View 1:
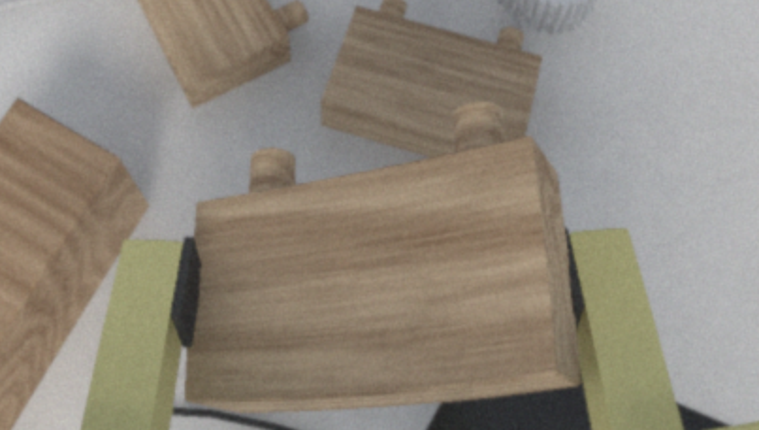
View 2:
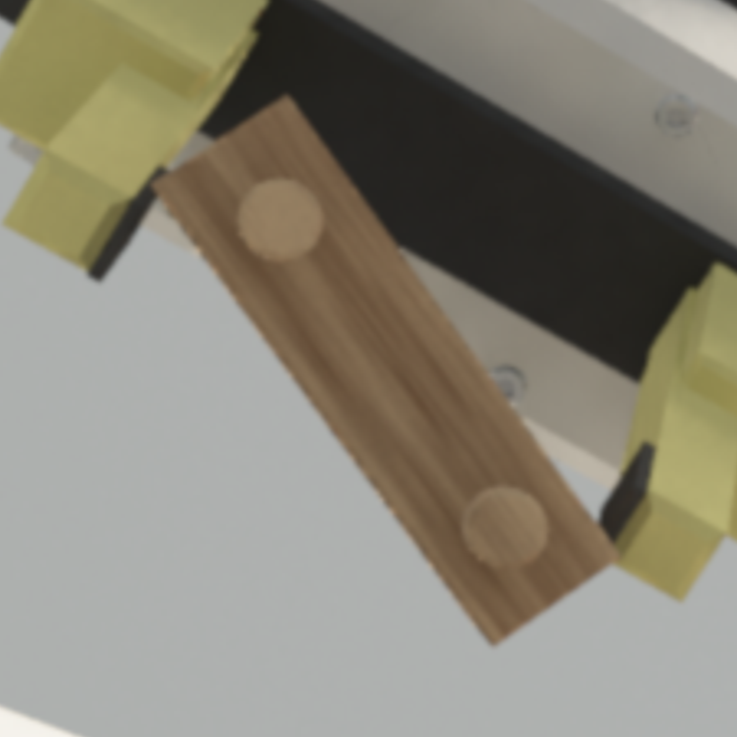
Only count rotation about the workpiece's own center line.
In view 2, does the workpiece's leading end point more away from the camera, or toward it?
toward

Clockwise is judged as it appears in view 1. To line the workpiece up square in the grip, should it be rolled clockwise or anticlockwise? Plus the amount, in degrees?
clockwise, 25°

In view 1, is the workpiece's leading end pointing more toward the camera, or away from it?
away
